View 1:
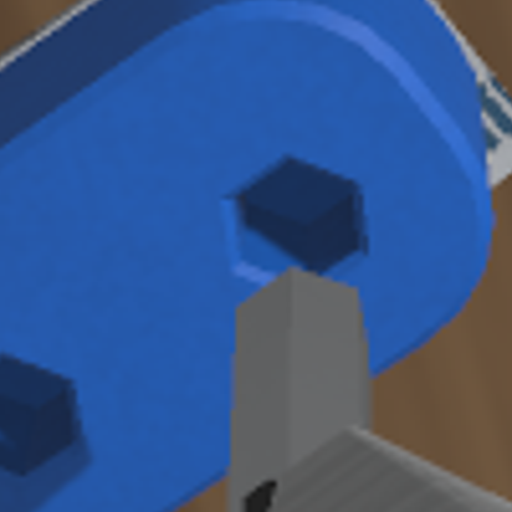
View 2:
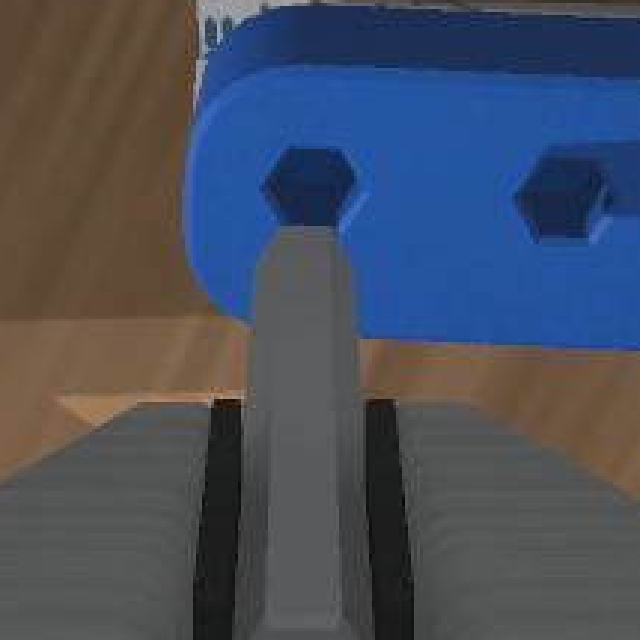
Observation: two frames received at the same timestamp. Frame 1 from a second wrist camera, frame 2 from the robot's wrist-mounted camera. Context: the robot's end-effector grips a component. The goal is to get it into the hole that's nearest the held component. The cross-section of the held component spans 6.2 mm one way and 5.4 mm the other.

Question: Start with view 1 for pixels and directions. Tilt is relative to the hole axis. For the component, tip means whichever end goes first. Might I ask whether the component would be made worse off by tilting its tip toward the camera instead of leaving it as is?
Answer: Yes

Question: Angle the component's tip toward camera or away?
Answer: away
